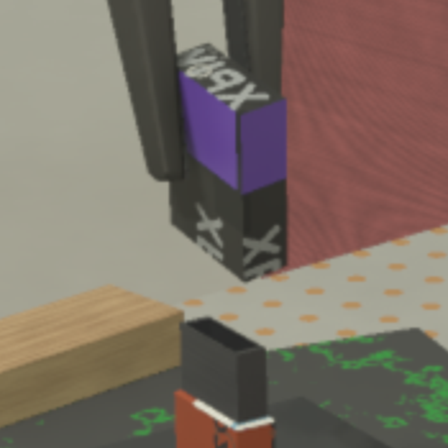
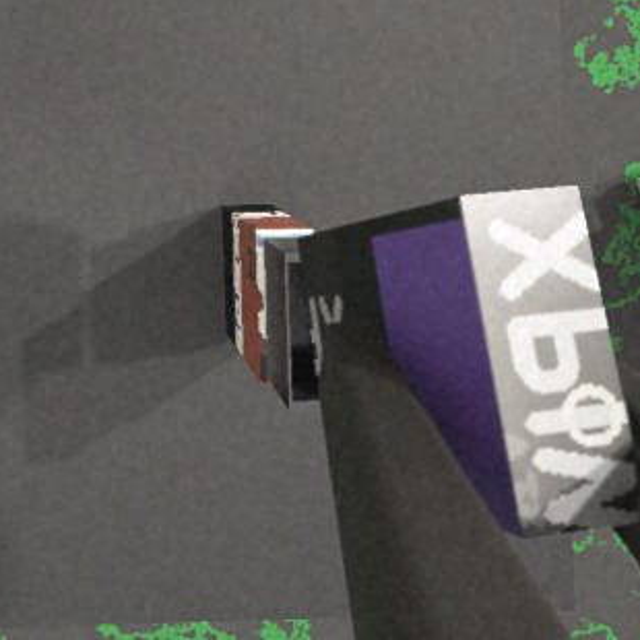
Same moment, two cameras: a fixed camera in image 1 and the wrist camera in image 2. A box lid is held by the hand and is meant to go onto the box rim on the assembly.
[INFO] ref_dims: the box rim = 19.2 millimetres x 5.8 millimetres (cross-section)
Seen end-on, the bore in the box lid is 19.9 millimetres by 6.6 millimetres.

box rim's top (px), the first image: [222, 334]
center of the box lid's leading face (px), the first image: [228, 245]
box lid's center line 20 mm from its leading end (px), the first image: [226, 144]
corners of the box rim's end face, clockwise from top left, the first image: [179, 322], [208, 315], [266, 347], [236, 354]
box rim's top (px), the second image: [311, 331]
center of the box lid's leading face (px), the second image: [353, 342]
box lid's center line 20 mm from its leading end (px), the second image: [455, 348]
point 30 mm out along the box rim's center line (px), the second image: [396, 416]
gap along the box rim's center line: 16.9 mm
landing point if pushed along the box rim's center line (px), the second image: [311, 305]
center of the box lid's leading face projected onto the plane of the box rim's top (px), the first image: [230, 340]
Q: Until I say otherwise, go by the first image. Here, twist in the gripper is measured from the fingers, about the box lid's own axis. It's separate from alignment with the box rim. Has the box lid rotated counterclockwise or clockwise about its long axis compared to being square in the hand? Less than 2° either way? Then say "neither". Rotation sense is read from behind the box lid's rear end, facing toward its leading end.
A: counterclockwise
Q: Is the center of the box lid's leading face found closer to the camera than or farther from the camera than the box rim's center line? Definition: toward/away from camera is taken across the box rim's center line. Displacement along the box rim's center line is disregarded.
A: closer
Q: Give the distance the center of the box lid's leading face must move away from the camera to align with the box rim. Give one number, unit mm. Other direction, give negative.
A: 2.8
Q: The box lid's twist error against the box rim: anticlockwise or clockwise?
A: The twist error is anticlockwise.
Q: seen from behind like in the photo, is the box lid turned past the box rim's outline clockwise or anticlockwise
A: anticlockwise
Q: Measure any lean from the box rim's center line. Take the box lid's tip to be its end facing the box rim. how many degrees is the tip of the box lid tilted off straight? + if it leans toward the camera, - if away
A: -15°
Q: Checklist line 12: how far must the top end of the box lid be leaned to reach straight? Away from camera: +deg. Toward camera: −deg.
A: 15°
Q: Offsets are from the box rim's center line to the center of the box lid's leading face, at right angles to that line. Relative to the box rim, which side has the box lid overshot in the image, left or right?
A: Right
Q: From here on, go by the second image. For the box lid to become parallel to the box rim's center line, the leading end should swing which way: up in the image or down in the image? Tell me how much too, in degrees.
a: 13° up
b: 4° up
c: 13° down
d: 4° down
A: a
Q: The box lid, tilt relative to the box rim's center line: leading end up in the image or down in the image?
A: down
